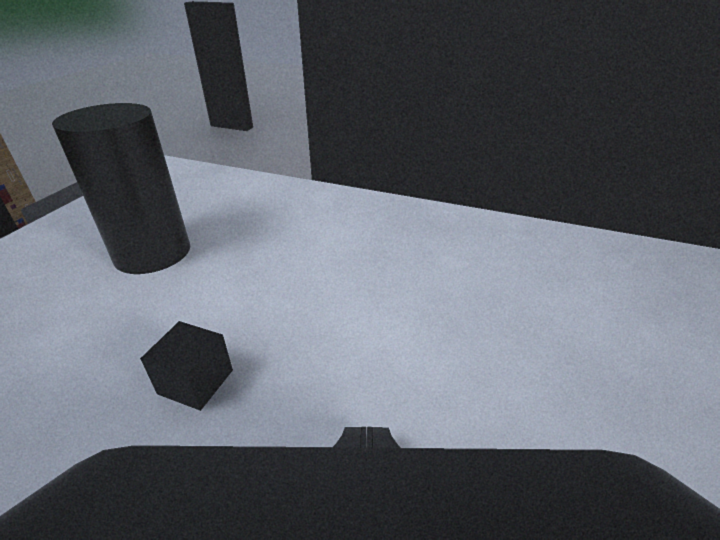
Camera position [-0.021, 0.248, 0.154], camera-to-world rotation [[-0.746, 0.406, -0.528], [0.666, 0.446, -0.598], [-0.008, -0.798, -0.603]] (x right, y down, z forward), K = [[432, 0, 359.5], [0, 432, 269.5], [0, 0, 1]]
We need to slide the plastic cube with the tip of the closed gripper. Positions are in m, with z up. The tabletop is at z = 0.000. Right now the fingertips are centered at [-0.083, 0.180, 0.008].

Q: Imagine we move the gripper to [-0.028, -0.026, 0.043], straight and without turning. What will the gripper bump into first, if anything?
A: The plastic cube

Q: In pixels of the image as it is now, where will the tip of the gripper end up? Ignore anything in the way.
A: [36, 202]

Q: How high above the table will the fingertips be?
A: 0.043 m

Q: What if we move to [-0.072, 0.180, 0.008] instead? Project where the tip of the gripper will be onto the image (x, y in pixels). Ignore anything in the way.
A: [343, 450]

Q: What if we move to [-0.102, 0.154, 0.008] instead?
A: [357, 365]

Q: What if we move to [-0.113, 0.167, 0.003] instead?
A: [396, 378]
